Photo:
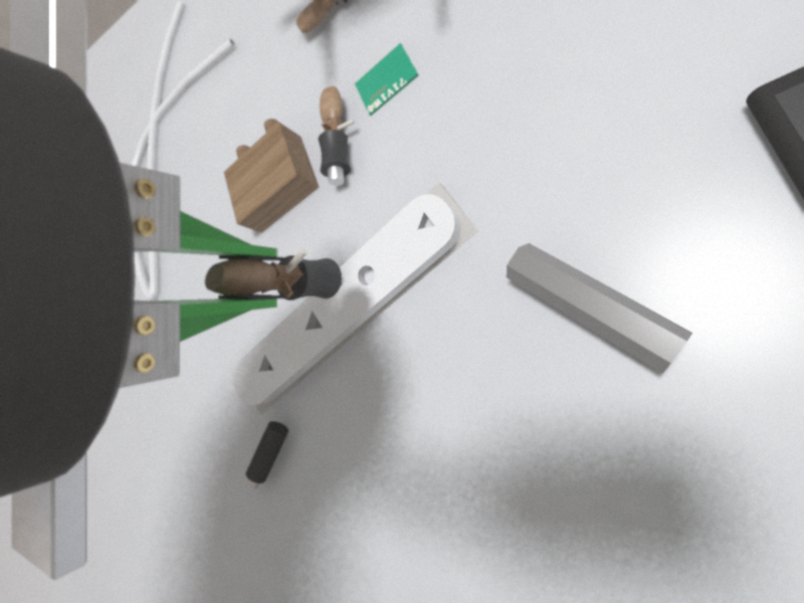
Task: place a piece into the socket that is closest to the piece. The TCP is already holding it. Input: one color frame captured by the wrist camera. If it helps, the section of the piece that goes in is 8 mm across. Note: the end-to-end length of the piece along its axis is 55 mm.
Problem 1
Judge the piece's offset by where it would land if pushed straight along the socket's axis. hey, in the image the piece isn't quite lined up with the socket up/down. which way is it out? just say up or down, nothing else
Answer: down
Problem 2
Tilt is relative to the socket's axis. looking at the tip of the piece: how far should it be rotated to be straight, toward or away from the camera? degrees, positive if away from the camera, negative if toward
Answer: +5.7°
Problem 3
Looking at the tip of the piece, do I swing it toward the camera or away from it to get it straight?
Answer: Away
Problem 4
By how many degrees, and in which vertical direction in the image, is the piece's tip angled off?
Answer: 2.9° up
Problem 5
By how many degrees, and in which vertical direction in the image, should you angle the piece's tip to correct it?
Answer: 2.9° down
